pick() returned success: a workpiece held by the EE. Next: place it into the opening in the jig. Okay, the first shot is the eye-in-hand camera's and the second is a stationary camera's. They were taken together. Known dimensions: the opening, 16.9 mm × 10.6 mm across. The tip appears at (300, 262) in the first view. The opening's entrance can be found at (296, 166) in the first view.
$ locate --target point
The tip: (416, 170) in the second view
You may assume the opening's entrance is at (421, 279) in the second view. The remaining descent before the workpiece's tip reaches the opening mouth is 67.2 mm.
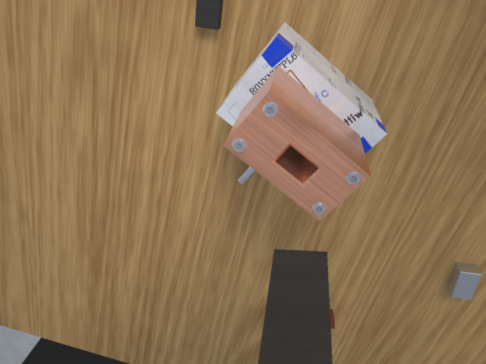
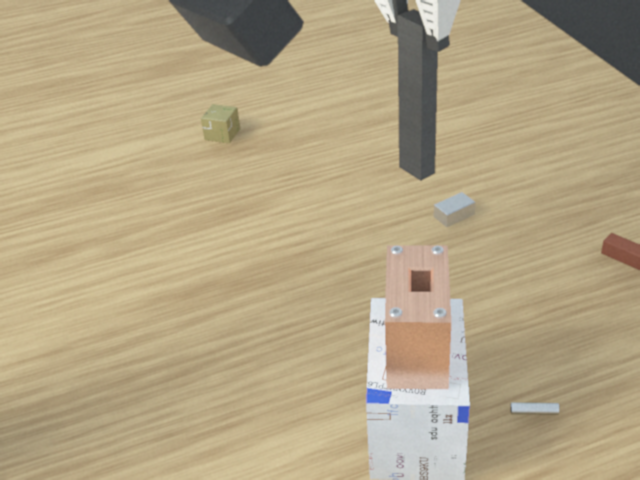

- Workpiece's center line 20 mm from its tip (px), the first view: (298, 312)
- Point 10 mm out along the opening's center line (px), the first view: (295, 176)
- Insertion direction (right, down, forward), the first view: [0.16, -0.47, 0.87]
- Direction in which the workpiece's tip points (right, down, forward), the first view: [0.16, -0.47, 0.87]
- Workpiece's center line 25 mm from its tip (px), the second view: (417, 125)
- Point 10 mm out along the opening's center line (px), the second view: (421, 264)
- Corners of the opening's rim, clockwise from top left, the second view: (410, 268), (431, 268), (431, 290), (410, 290)
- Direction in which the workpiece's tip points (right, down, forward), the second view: [0.07, 0.77, 0.64]
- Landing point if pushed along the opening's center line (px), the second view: (416, 275)
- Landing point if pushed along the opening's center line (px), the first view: (304, 166)
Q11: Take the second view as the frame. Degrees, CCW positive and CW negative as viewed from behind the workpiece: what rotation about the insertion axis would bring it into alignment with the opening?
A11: -42°
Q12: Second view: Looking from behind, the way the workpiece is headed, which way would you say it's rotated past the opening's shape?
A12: Counterclockwise.
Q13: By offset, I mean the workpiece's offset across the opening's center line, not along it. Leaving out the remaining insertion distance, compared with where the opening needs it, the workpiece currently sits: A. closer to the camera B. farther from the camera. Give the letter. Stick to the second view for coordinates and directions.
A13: B
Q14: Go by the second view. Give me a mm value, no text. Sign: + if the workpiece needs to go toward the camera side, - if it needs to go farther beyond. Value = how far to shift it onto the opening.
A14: 2.7
